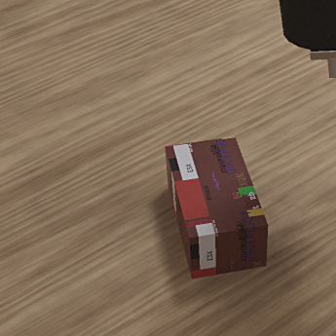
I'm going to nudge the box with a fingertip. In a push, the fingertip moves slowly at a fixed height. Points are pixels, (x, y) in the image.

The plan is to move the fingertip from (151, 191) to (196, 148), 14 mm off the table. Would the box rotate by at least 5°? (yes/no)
yes
